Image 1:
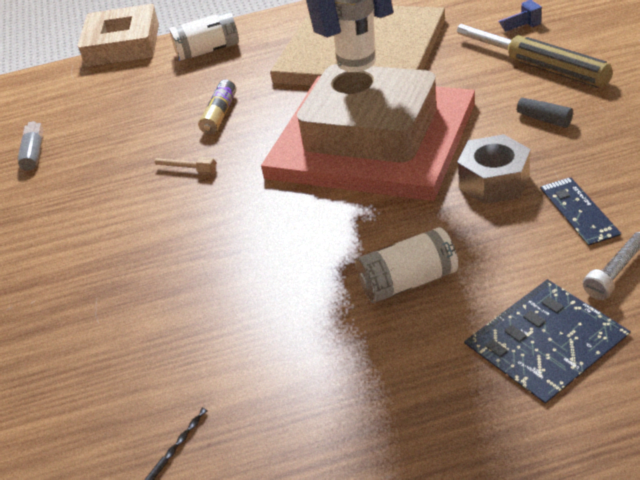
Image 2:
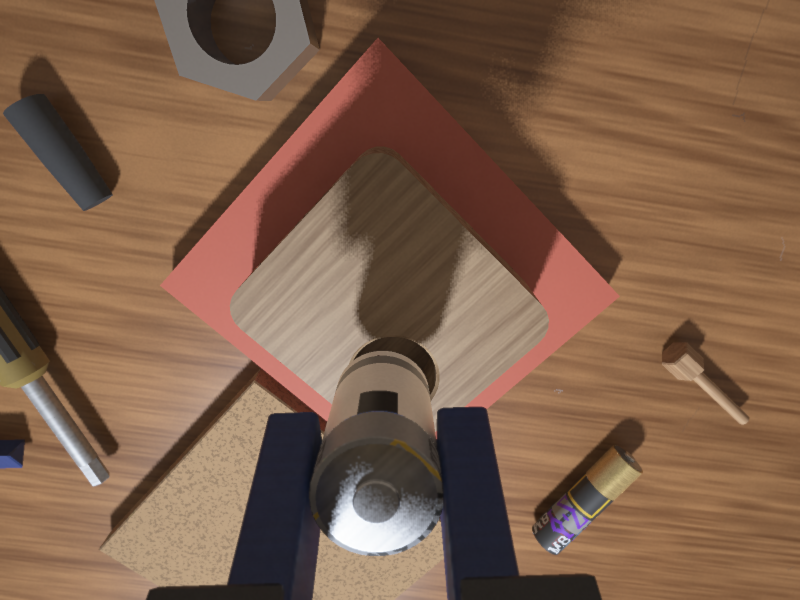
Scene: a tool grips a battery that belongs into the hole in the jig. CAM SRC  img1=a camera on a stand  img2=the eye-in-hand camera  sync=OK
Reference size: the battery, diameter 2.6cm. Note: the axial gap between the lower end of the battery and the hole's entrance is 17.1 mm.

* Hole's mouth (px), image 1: (352, 81)
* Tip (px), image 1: (355, 60)
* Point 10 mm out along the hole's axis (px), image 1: (350, 68)
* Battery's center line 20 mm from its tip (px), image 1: (354, 34)
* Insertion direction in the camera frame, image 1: [0.13, 0.74, 0.66]
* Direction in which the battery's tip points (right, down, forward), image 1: [0.09, 0.68, 0.73]
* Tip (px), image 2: (382, 394)
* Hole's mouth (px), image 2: (393, 377)
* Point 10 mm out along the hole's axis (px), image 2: (392, 393)
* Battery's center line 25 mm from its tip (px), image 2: (380, 436)
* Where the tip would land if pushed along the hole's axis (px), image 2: (384, 366)
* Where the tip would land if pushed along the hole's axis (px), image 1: (358, 83)

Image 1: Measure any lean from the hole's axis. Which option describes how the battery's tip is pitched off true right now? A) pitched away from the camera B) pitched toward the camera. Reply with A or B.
A

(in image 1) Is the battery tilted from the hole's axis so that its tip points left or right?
Left

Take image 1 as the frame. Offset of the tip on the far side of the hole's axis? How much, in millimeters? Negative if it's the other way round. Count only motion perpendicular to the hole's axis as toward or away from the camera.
-3

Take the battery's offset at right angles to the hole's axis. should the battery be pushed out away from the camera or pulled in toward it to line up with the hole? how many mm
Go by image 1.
pushed out away from the camera, 3 mm

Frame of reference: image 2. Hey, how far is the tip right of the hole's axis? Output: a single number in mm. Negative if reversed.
-3

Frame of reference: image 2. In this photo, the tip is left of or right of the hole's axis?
Left
